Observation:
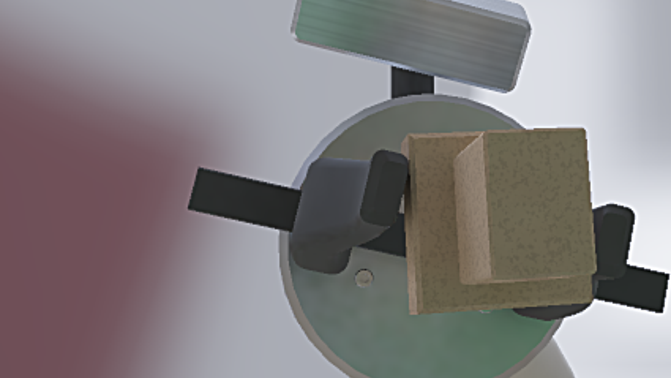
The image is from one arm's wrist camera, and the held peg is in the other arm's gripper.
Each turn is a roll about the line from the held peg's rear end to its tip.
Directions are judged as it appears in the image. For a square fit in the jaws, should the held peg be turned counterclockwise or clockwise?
Clockwise

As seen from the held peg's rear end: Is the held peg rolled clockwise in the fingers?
Yes

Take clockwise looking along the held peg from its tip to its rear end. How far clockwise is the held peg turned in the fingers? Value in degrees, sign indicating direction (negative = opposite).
-16

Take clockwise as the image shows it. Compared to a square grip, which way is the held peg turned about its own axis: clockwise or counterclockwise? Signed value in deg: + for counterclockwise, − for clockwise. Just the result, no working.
+16
